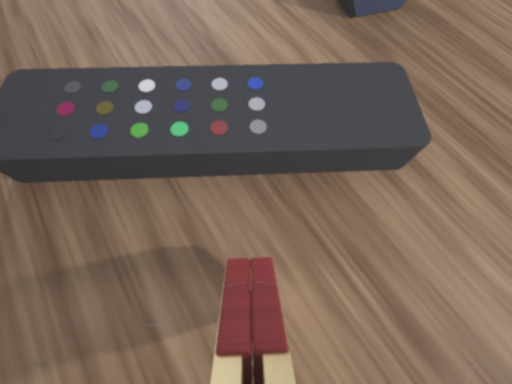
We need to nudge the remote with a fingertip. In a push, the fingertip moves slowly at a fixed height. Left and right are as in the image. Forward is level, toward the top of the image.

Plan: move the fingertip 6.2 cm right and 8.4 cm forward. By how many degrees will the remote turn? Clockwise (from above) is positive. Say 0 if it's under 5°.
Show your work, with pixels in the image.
The push goes from (250, 283) to (377, 103).
In the image, it goes mostly up.
The center of mass is at (213, 120).
The push's line passes right of the center of mass.
Pushing up, right of the center of mass, turns it counterclockwise.
Answer: -19
